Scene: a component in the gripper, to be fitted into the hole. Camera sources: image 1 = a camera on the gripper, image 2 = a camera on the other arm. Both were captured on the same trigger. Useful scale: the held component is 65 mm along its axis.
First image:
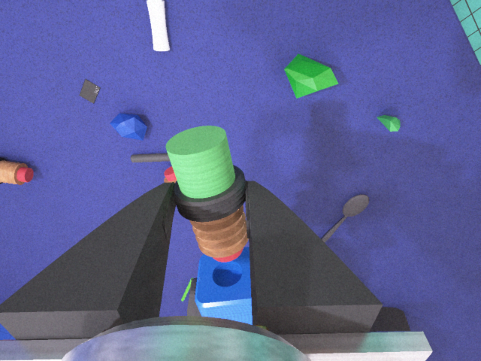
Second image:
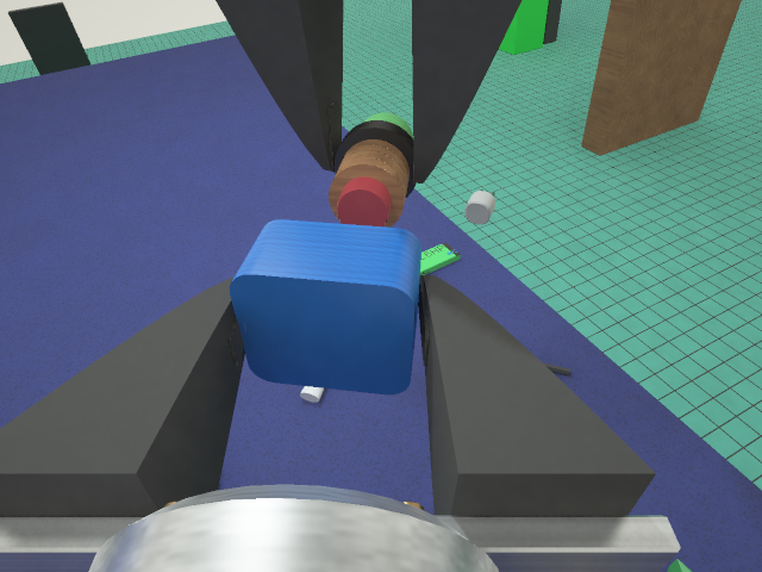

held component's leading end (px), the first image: (226, 249)
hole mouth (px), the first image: (227, 273)
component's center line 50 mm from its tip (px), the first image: (204, 169)
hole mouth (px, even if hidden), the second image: (330, 275)
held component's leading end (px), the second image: (362, 212)
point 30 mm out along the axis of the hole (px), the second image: (348, 222)
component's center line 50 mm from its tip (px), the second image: (381, 154)
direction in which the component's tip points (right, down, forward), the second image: [-0.13, 0.60, -0.79]
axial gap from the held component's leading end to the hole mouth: 27.3 mm
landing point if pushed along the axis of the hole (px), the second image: (346, 261)
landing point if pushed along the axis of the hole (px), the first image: (236, 281)
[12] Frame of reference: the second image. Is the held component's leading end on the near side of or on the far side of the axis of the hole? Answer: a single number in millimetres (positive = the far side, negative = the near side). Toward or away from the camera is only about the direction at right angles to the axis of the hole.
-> -7.2
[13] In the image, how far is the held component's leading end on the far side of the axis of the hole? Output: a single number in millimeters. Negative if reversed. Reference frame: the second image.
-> -7.2
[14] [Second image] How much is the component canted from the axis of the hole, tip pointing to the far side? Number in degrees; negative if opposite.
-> -2
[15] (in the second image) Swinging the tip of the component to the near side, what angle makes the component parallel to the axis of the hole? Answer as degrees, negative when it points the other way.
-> -2
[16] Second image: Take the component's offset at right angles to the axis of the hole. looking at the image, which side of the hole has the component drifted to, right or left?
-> right
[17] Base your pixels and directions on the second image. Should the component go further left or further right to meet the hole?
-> left
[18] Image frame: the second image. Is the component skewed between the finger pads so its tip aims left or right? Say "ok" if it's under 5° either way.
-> right
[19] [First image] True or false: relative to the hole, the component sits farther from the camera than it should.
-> False
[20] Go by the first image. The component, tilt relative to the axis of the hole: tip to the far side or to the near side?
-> near side
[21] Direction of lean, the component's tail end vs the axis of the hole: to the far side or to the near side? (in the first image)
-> far side
